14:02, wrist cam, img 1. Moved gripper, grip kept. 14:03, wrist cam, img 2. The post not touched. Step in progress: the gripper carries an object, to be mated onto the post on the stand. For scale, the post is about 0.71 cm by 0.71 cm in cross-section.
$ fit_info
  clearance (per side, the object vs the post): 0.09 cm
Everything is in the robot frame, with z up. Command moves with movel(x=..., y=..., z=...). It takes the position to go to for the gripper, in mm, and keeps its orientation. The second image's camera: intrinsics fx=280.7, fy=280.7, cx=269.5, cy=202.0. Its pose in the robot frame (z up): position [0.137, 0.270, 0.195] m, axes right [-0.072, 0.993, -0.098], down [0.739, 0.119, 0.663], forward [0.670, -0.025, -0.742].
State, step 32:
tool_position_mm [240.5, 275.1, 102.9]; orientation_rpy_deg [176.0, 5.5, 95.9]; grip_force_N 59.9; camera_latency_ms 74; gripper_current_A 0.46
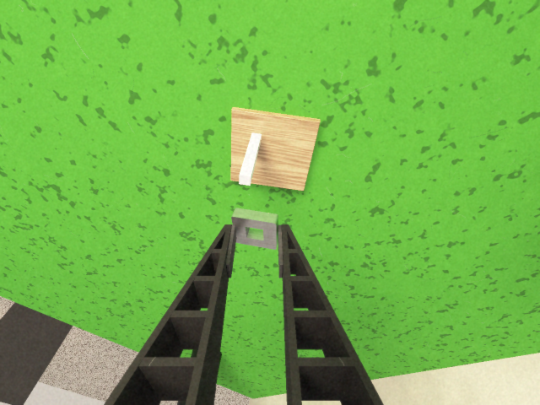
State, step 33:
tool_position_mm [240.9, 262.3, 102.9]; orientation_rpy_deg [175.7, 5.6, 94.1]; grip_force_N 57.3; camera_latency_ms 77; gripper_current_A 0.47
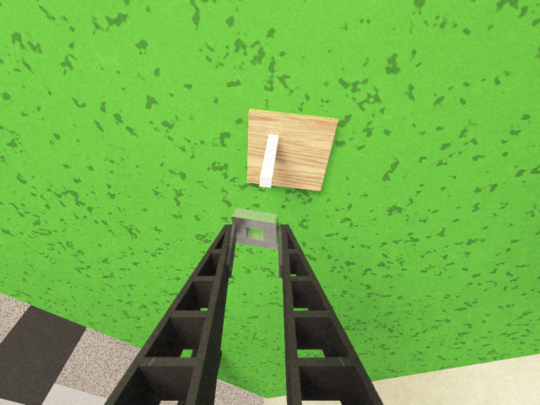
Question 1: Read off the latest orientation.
[175.7, 5.6, 94.1]
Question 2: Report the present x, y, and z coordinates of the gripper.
[240.9, 262.3, 102.9]
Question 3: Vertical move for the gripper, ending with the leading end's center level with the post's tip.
movel(x=240.9, y=262.3, z=63.4)
